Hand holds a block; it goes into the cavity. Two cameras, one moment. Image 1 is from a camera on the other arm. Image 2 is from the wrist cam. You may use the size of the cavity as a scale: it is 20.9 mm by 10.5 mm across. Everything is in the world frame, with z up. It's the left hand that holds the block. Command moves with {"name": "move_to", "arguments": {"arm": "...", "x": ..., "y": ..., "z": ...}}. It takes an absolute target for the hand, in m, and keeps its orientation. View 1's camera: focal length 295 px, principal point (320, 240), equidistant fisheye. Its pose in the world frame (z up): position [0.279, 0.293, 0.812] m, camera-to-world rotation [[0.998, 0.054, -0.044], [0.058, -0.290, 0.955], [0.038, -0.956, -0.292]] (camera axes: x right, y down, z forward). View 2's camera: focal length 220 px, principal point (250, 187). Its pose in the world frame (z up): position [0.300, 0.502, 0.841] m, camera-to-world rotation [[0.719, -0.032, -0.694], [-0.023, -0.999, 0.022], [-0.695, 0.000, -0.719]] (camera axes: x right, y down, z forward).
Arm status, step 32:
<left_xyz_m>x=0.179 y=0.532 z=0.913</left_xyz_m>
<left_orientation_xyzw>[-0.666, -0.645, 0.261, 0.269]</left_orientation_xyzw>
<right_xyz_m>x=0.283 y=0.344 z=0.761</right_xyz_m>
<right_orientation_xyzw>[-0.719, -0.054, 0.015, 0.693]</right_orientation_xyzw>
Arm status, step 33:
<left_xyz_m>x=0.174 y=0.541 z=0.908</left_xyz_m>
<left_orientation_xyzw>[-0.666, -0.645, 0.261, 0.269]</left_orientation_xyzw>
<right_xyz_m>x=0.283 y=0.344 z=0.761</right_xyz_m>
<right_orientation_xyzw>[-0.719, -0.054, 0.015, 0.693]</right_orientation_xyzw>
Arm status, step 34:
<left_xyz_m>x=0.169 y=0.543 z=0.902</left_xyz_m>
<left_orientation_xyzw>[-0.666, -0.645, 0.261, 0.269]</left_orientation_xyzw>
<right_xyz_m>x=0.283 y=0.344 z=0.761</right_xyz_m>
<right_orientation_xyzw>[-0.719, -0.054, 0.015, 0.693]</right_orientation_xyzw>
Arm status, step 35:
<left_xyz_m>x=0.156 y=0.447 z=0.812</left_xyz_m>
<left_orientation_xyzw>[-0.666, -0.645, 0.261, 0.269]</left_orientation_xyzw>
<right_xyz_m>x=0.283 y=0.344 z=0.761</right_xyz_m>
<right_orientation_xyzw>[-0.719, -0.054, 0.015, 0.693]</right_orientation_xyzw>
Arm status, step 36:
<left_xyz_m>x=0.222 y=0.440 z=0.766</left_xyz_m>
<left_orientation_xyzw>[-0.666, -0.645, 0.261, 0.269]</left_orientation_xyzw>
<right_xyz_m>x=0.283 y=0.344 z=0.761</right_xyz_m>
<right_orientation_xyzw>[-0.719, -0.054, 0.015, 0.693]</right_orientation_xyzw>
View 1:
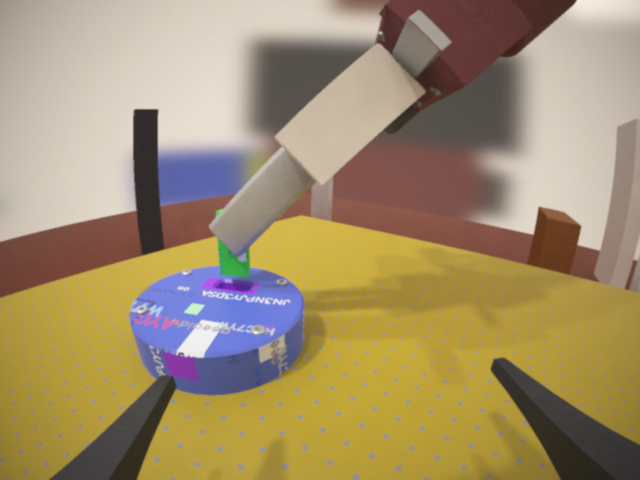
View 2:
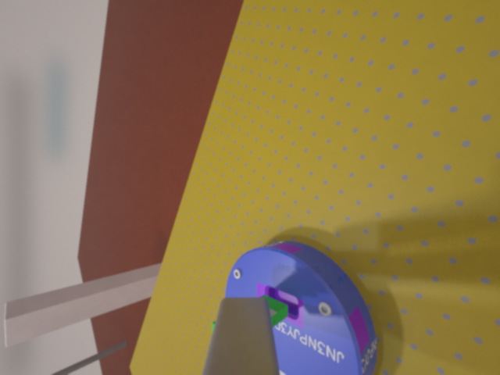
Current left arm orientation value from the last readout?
[-0.666, -0.645, 0.261, 0.269]

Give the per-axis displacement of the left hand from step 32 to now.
x=0.043 y=-0.092 z=-0.147

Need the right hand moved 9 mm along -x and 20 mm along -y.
{"name": "move_to", "arguments": {"arm": "right", "x": 0.274, "y": 0.324, "z": 0.761}}
